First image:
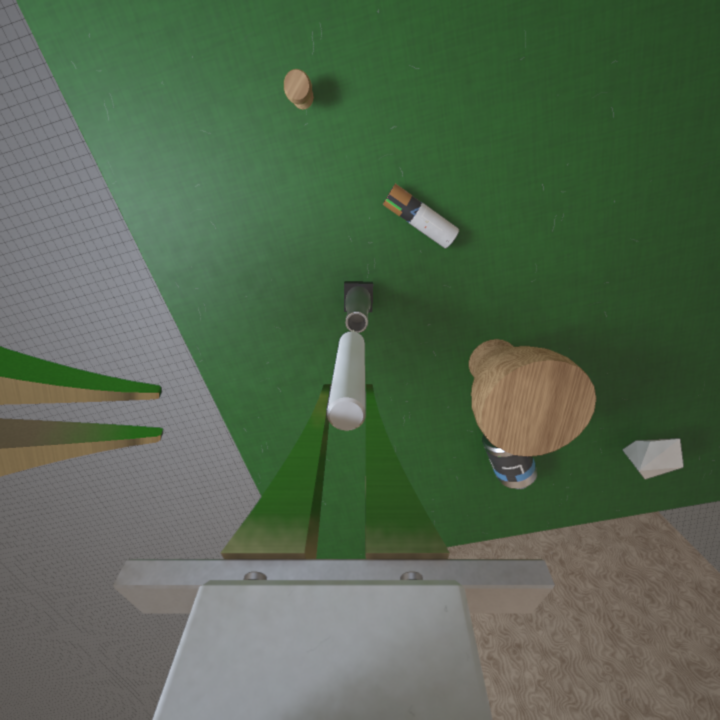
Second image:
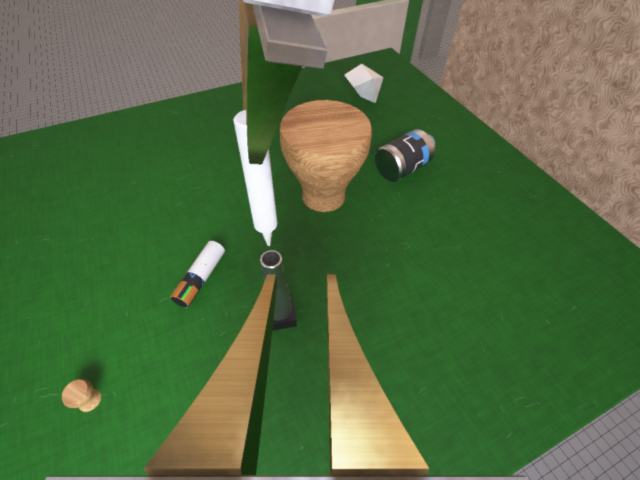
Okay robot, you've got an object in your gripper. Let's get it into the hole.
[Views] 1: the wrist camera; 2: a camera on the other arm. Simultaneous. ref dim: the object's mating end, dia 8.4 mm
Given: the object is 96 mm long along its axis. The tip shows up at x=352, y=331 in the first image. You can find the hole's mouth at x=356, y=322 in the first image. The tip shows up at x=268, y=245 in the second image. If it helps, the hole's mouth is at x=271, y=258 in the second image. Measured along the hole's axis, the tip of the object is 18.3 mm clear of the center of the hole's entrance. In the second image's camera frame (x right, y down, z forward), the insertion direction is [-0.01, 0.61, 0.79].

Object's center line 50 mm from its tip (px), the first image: x=350, y=363
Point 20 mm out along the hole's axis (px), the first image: x=355, y=332
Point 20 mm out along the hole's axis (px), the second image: x=268, y=241
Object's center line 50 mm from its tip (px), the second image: x=260, y=190
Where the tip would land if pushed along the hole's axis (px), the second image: x=271, y=260
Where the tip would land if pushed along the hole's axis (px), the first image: x=353, y=322
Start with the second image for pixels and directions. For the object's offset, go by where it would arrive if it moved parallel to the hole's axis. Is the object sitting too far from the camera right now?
No
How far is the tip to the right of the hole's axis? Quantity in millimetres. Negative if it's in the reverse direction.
0.1
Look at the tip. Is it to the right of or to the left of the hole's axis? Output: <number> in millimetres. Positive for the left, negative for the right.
-0.1
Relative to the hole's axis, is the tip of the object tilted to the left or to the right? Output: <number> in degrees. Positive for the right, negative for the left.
0
